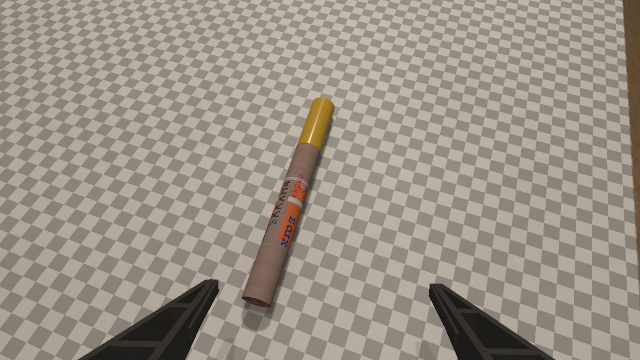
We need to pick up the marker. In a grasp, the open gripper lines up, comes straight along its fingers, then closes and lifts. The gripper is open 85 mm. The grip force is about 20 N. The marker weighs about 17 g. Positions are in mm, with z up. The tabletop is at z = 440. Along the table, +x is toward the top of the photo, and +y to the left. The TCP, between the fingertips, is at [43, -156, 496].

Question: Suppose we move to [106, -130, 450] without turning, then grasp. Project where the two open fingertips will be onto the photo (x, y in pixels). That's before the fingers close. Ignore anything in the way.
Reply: [207, 202] and [351, 204]

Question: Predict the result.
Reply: It's held firmly, and lifts cleanly.

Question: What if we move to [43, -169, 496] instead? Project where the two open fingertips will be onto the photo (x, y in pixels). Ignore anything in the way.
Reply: [250, 285] and [461, 289]

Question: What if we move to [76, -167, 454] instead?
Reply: [265, 248] and [422, 250]

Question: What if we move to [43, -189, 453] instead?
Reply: [304, 311] and [476, 314]
